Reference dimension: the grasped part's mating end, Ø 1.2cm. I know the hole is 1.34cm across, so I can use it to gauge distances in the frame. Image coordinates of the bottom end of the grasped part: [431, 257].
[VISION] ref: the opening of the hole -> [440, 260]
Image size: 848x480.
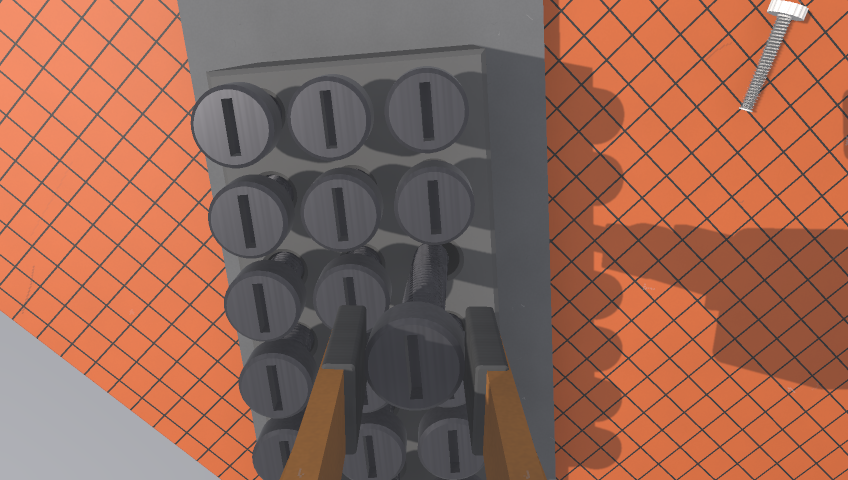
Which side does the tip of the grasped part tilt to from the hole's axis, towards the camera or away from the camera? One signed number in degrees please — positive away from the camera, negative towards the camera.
1.3
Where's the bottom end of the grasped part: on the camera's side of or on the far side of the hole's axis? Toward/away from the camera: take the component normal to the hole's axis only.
Camera's side
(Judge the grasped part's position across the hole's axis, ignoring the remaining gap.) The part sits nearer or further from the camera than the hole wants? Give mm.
Nearer, 1 mm.
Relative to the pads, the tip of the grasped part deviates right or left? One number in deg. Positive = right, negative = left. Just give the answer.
3.8
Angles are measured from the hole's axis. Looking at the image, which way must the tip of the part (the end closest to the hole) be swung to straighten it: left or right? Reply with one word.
left
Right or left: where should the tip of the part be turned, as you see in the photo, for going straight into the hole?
left
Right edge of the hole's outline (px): [459, 259]
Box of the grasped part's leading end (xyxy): [414, 241, 448, 274]
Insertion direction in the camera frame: [0.01, -0.30, 0.95]
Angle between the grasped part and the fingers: 4.1 deg
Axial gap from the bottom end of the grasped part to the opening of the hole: 0 mm
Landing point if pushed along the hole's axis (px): [431, 257]
